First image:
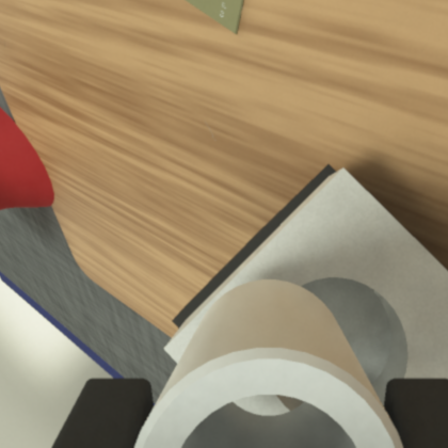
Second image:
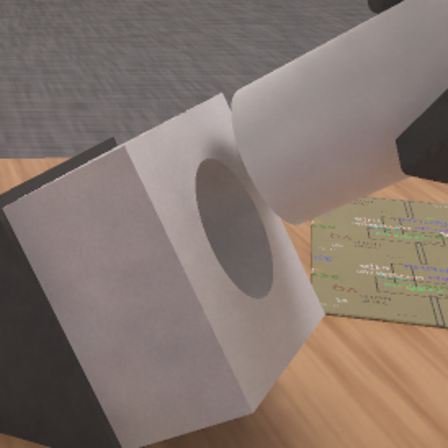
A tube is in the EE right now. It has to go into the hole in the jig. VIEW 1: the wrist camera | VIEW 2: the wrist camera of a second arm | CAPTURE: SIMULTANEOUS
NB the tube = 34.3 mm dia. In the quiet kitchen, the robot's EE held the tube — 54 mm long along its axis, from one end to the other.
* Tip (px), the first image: (268, 358)
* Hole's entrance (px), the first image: (335, 351)
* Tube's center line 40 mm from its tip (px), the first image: (268, 443)
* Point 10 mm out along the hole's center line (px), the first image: (341, 363)
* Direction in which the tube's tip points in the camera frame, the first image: [0.00, 0.11, 0.99]
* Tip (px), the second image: (271, 156)
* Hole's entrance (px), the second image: (235, 228)
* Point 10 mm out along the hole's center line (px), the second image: (275, 211)
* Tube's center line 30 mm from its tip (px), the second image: (398, 95)
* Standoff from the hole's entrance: 10 mm
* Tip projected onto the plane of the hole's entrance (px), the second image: (232, 174)
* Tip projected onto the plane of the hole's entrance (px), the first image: (268, 346)
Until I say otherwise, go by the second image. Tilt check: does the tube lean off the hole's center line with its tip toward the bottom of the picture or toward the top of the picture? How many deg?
Down, 1°
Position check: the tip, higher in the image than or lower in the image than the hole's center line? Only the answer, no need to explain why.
Higher
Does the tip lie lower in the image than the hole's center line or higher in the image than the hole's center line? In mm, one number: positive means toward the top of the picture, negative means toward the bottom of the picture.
12
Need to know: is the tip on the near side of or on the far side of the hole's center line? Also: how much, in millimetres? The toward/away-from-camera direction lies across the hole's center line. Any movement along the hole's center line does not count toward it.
Far side, 11 mm
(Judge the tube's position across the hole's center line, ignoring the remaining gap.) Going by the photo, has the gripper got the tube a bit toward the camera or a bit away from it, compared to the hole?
A bit away from the camera, 11 mm.
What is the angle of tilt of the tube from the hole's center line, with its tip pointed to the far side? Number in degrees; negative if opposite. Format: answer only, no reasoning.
1
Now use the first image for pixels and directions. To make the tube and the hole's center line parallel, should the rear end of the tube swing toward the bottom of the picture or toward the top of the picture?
Up
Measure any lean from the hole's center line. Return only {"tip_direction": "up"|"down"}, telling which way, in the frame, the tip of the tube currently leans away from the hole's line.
{"tip_direction": "up"}
